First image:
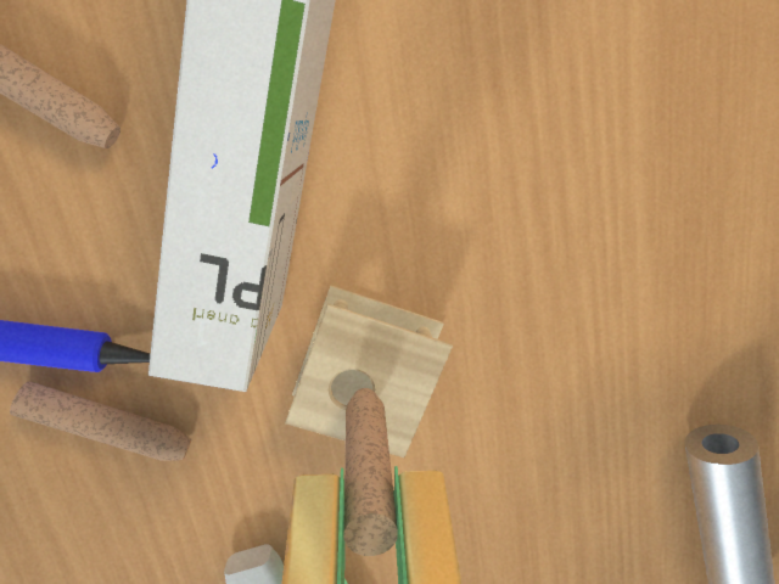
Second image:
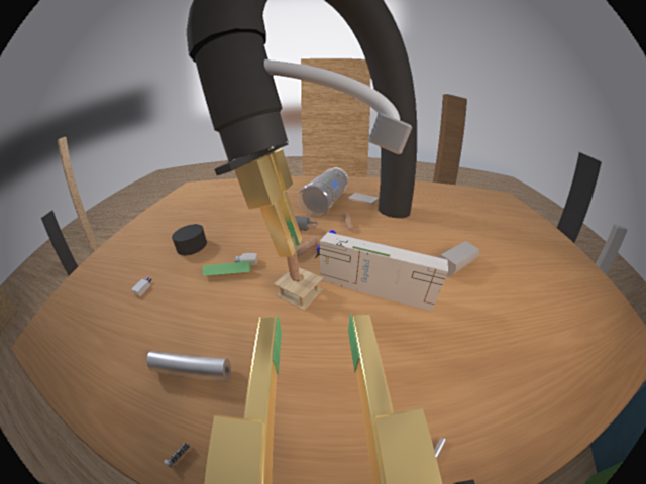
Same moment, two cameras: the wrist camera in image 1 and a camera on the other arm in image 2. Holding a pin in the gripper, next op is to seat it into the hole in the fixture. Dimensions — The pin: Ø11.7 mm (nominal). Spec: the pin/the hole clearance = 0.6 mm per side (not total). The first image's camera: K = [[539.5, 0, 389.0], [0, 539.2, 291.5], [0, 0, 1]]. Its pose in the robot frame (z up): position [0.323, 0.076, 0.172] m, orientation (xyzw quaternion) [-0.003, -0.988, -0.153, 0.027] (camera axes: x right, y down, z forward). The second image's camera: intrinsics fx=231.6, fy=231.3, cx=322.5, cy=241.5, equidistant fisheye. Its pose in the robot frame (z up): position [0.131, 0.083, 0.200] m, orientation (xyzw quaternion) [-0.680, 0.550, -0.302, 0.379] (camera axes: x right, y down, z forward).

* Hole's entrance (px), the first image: [351, 390]
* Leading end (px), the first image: [364, 398]
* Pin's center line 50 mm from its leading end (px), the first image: [370, 515]
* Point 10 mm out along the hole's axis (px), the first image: [351, 406]
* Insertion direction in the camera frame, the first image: [-0.05, -0.30, 0.95]
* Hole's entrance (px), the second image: [298, 277]
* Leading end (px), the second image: [295, 279]
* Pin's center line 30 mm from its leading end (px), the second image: [291, 258]
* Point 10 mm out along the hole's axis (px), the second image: [297, 271]
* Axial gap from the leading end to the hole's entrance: 0 mm
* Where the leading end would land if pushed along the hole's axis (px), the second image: [295, 279]
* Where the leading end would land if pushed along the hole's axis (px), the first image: [364, 397]

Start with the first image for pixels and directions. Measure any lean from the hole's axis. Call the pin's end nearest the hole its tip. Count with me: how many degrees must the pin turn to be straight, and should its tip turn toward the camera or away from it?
2 degrees, away from the camera.

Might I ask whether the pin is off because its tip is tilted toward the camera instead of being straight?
Yes

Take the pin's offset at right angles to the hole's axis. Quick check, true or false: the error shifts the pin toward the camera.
False

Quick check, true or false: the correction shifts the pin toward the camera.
True

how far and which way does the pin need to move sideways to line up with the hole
4 mm left

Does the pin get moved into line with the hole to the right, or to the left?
left

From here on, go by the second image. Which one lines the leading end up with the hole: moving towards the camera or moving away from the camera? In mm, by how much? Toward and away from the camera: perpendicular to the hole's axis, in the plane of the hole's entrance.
Away, 3 mm

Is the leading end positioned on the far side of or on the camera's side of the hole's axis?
Camera's side
